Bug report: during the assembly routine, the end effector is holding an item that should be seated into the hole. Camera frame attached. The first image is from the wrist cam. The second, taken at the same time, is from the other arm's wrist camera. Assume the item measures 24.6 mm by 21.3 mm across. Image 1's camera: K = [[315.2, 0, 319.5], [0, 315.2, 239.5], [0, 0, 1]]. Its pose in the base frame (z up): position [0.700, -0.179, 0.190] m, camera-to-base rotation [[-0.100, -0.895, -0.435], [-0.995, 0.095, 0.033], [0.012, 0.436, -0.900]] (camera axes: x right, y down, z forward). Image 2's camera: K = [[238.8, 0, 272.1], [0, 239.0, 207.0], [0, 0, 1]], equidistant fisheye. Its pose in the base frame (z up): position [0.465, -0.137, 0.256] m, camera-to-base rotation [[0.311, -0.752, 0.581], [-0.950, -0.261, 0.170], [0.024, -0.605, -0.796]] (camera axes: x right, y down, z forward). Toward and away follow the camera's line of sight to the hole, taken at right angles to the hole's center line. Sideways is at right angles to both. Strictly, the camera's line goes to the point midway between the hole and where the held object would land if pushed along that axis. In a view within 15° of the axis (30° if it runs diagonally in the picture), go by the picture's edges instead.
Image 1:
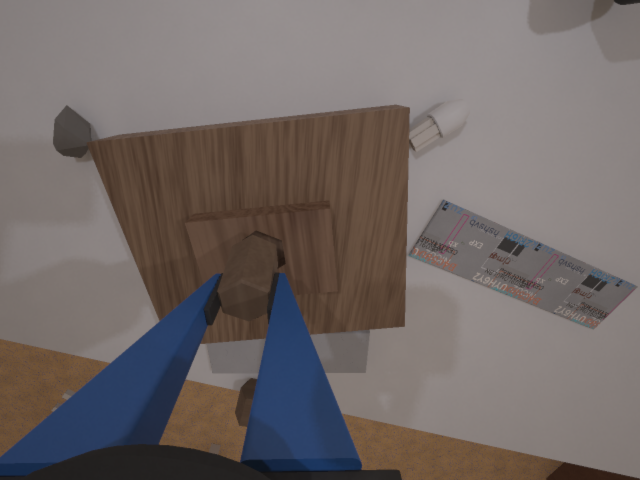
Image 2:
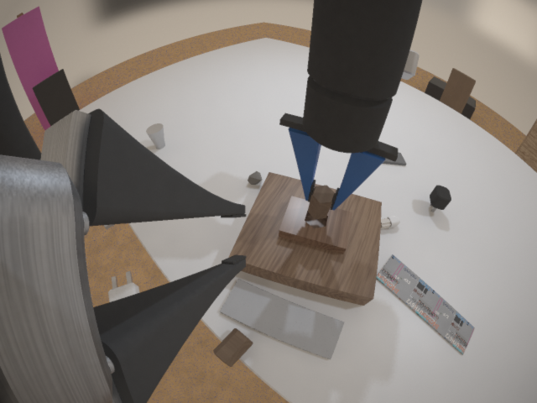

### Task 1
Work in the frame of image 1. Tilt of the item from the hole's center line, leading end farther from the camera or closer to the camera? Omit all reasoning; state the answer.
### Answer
Closer

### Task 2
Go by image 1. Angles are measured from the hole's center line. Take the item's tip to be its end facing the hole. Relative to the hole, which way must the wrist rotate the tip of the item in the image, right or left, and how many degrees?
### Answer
Right, 4 degrees

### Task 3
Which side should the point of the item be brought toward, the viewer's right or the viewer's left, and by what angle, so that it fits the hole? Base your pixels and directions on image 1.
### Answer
The viewer's right, 4°

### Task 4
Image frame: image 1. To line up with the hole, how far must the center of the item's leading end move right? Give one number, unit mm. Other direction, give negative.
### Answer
2

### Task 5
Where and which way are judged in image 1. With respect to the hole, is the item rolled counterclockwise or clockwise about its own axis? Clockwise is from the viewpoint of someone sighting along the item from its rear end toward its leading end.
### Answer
Clockwise

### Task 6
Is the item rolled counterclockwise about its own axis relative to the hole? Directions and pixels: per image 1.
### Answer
No

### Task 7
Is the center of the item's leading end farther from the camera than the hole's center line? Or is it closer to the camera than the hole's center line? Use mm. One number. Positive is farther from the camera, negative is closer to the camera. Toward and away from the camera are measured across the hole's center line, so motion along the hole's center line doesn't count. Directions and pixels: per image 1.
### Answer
-4

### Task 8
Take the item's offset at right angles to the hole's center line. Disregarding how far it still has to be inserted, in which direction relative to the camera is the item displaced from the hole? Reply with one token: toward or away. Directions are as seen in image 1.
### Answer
toward

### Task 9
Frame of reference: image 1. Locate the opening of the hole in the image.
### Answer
(261, 254)

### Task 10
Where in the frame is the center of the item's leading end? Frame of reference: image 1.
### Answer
(256, 254)

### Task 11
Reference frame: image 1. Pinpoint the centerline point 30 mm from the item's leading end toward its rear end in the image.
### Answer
(246, 296)

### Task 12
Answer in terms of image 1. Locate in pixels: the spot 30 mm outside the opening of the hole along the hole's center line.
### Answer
(250, 286)

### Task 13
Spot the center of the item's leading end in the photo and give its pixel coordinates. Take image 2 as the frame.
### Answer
(318, 210)

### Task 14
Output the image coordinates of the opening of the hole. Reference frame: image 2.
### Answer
(316, 218)

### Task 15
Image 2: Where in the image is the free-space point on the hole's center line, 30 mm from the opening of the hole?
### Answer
(321, 201)

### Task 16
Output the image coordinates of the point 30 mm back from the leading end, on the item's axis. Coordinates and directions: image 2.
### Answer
(322, 196)

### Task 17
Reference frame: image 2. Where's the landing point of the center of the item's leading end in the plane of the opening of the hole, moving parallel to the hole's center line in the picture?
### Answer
(317, 214)

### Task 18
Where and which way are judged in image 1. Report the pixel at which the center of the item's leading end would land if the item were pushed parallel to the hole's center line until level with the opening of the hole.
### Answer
(258, 246)

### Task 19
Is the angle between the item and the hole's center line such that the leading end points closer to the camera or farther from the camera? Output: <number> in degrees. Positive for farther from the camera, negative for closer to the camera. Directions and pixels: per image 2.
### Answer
9

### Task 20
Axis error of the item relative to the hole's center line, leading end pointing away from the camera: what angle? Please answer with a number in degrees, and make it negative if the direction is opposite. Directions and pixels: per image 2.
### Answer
9
